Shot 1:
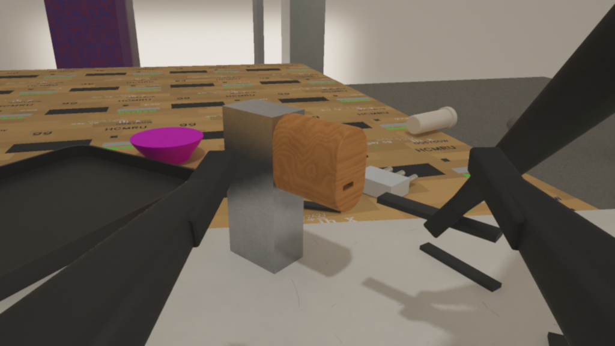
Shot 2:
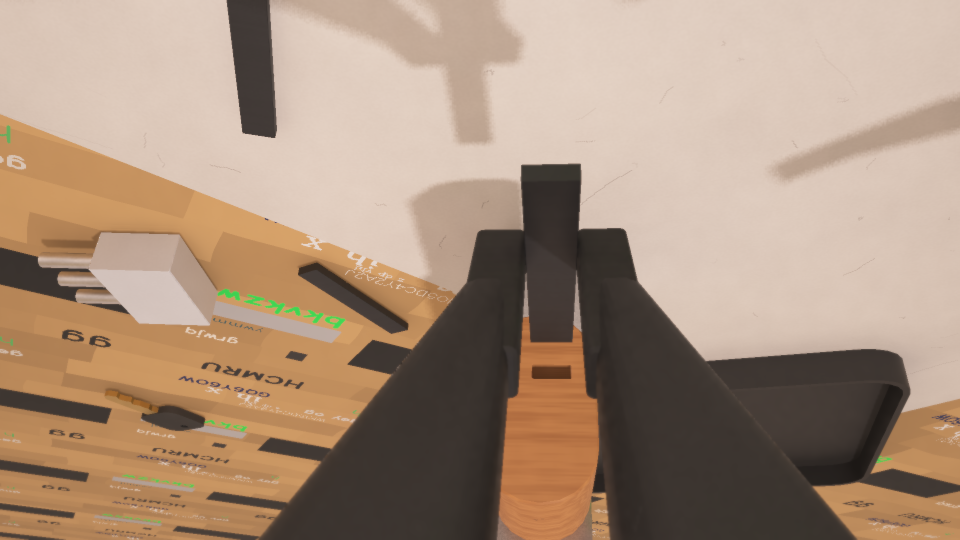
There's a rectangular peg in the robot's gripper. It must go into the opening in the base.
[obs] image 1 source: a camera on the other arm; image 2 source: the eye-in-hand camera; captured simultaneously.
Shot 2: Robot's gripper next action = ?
It's lined up and straight, so guide it straight in.
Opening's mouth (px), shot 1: [348, 186]
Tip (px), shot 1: [381, 197]
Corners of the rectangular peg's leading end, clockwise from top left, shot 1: [377, 197], [386, 191], [386, 197], [376, 203]
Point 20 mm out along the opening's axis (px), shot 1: [386, 198]
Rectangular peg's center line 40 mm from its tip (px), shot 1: [472, 227]
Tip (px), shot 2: [551, 335]
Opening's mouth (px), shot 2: [551, 371]
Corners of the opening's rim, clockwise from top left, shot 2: [531, 364], [571, 364], [571, 379], [531, 378]
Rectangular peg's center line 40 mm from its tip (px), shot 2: [551, 215]
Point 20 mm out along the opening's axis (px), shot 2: [551, 330]
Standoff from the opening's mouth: 17.6 mm
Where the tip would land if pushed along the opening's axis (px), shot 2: [551, 371]
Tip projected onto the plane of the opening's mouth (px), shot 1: [348, 186]
